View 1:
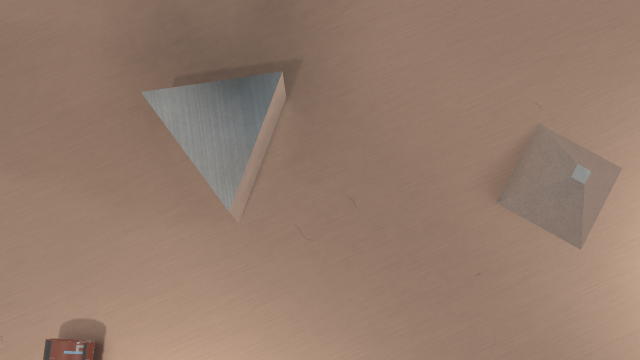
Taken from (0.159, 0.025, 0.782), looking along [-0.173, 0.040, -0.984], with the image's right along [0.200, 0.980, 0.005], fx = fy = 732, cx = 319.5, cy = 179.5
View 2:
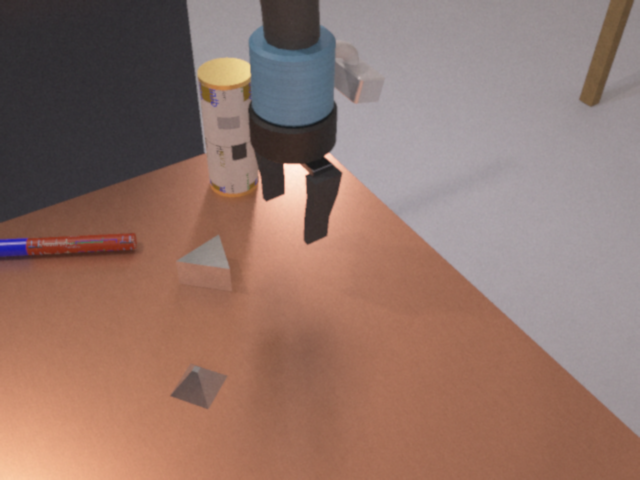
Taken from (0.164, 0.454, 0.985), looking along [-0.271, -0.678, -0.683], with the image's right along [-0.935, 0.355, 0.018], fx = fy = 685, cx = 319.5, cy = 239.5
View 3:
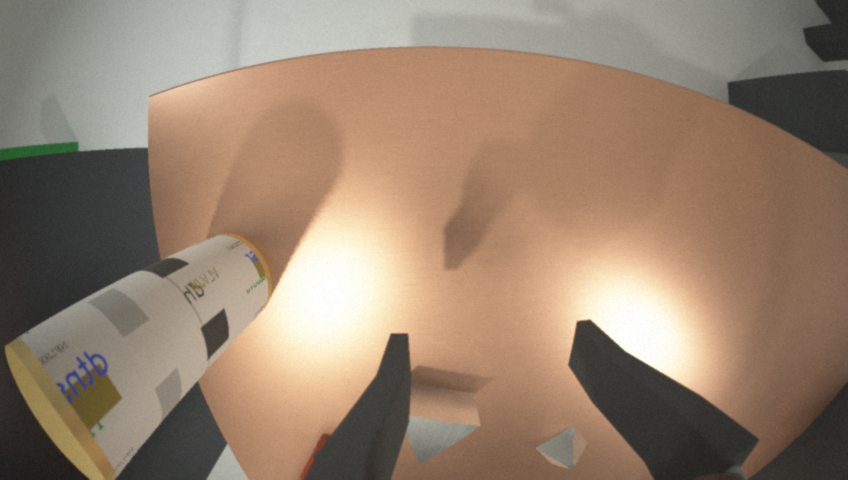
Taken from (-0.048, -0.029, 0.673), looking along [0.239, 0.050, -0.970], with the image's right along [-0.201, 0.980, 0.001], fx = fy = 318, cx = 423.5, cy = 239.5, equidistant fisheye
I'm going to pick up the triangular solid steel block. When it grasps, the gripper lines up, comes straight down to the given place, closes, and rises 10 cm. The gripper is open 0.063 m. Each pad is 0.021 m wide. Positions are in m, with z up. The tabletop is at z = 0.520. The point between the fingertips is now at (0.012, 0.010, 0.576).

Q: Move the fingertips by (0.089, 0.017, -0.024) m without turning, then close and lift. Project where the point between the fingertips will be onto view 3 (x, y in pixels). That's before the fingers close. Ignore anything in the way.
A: (467, 451)

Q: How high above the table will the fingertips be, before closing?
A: 0.031 m

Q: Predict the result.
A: The fingers miss it, and close on air.

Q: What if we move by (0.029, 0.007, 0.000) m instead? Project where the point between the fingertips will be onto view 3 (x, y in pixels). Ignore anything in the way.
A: (488, 409)

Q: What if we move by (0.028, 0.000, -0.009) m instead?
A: (471, 391)

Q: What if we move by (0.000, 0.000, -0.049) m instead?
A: (475, 298)

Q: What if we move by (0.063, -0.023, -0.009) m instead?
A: (406, 436)

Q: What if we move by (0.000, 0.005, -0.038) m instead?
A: (488, 309)

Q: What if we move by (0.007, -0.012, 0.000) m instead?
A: (460, 364)

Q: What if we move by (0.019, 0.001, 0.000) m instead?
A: (482, 391)

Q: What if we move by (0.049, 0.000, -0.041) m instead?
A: (454, 382)
